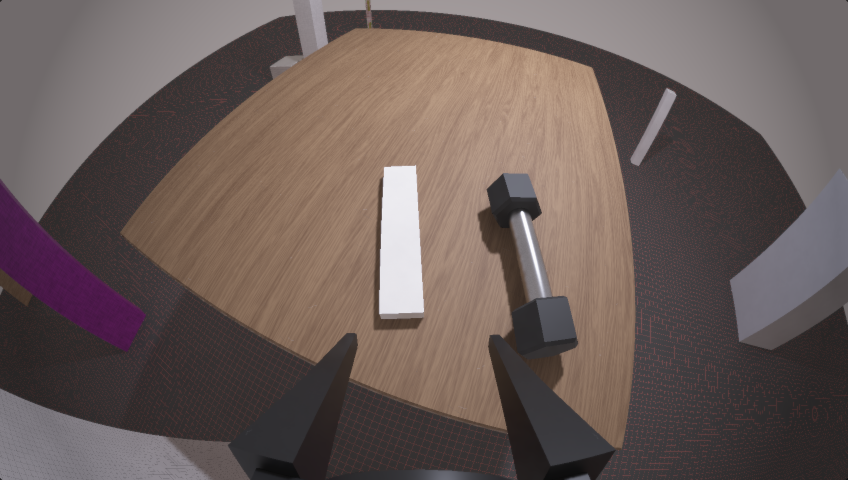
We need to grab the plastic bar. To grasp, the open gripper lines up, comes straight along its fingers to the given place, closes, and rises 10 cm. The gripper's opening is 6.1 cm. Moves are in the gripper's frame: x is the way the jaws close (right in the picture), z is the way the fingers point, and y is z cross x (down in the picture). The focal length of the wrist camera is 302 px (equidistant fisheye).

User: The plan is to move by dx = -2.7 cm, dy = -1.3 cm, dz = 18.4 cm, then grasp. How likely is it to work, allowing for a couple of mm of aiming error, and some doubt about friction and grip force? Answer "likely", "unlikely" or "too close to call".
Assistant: likely
